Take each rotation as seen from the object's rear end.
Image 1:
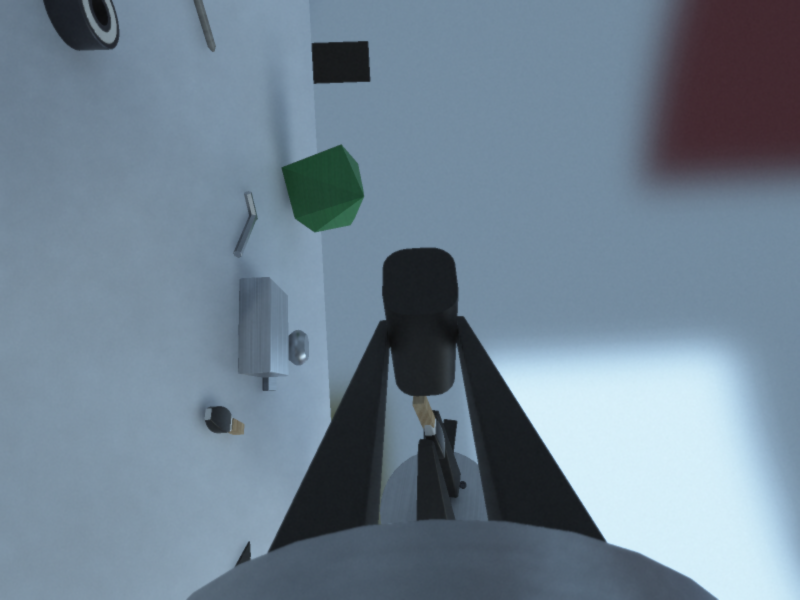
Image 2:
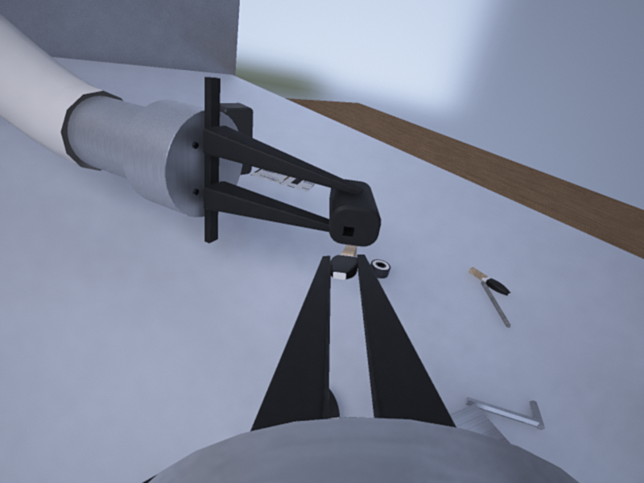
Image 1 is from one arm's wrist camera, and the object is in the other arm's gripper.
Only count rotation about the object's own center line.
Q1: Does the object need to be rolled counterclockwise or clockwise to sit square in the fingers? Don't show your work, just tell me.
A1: counterclockwise
